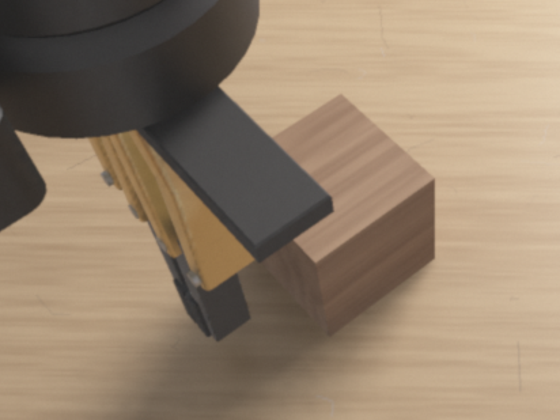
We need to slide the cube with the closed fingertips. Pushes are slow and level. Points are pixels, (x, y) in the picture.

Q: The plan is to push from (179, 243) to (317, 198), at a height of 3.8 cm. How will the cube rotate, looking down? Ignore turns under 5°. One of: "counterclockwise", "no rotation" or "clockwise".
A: no rotation
